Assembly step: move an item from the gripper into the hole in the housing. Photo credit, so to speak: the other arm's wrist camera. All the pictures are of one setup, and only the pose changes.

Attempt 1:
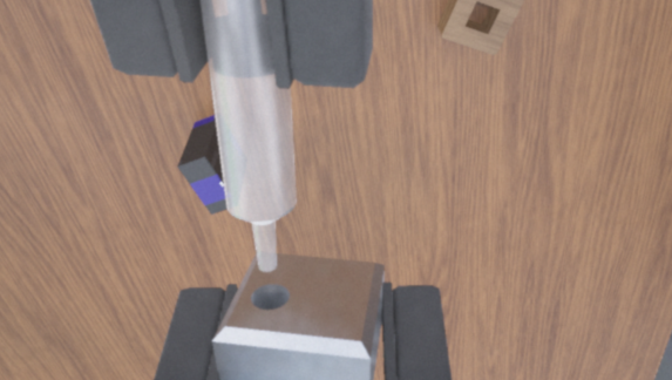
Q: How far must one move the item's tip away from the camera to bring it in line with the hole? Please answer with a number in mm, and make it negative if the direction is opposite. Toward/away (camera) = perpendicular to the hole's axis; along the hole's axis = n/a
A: 0.0

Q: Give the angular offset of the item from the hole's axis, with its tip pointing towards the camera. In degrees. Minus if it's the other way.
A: 0

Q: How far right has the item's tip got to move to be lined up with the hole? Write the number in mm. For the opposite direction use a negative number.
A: 0.0
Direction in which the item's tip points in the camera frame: [-0.01, 0.86, 0.50]

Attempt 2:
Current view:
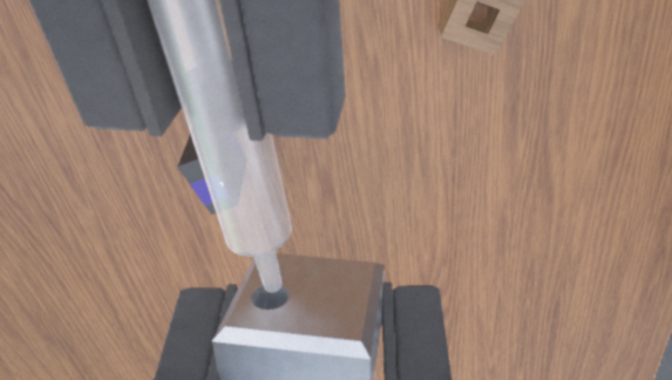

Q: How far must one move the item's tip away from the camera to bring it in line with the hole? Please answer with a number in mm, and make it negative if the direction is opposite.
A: -1.5

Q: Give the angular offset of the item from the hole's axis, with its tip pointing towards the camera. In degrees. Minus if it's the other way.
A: -6

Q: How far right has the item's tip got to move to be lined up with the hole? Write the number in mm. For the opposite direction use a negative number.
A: -0.6
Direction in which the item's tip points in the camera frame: [0.09, 0.79, 0.60]

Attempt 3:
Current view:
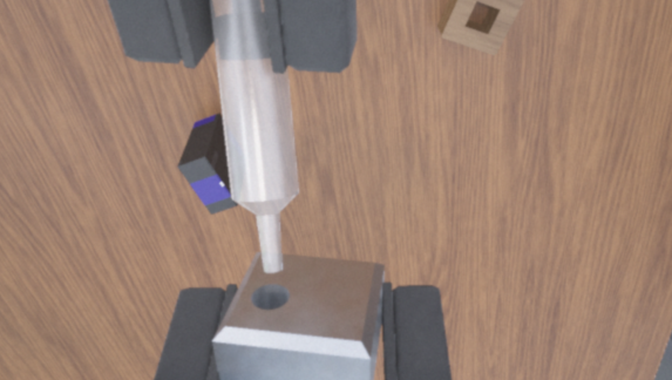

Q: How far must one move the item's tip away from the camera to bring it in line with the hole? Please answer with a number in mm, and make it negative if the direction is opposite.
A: 1.6

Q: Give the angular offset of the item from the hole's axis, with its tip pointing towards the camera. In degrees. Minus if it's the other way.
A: 22

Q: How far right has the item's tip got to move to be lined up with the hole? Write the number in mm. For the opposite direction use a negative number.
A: -0.9
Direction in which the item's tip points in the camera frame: [0.07, 0.99, 0.16]

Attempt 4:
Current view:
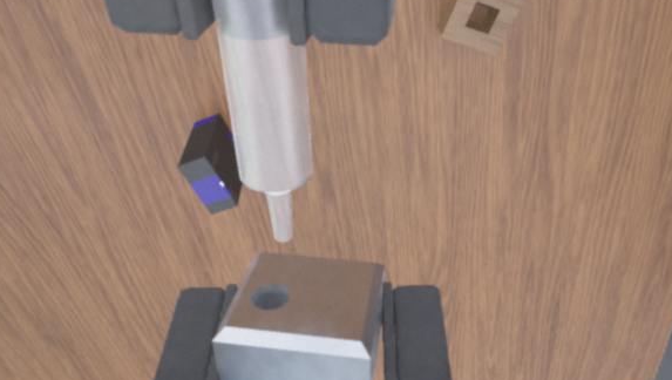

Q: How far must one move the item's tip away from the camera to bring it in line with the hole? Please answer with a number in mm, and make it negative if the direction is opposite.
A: 0.7

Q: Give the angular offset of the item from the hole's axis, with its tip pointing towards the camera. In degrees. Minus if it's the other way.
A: -5

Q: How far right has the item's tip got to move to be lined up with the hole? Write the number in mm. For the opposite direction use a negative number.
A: -3.0
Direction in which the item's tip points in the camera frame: [0.00, 0.82, 0.58]

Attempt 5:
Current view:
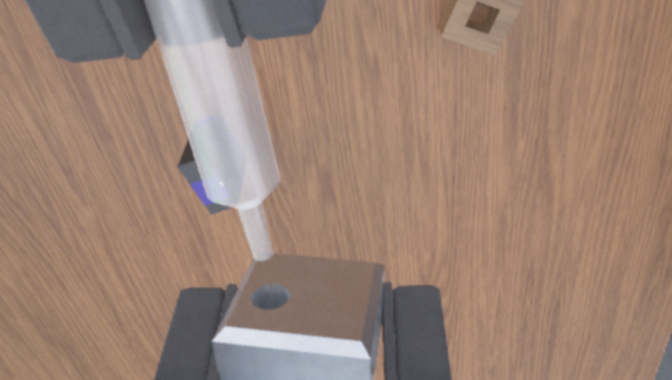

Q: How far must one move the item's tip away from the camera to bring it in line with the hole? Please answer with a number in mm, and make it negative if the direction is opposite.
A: 4.0

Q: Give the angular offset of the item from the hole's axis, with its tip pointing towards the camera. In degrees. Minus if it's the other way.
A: 3

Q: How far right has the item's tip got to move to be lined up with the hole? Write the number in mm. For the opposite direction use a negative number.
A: 0.5
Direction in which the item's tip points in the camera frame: [0.14, 0.87, 0.47]

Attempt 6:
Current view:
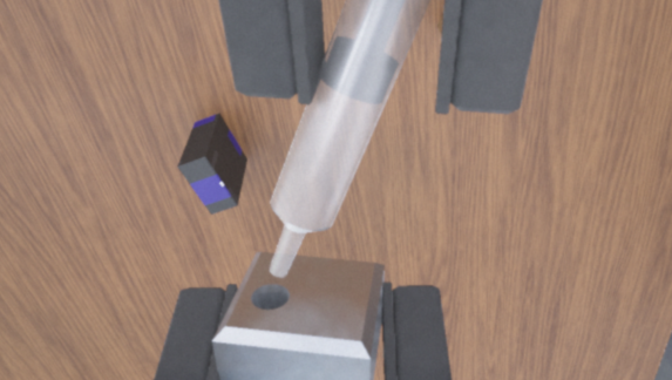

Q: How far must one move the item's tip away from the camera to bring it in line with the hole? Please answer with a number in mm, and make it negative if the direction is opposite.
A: -0.7

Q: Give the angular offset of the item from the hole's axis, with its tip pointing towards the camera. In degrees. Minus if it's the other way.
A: 1

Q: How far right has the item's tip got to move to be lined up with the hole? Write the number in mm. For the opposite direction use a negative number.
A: -1.6
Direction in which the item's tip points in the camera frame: [-0.37, 0.84, 0.40]

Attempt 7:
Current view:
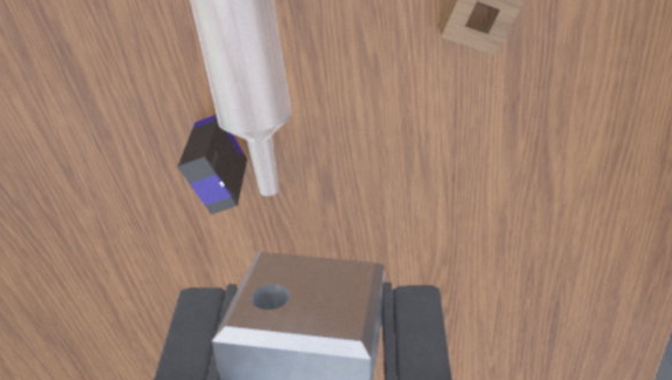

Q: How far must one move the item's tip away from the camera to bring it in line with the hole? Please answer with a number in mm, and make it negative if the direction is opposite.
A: -2.2

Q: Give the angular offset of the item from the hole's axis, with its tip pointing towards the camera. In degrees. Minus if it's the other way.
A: 2

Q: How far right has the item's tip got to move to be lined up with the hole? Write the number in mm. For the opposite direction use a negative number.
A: -1.3
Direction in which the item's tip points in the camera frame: [0.09, 0.87, 0.49]
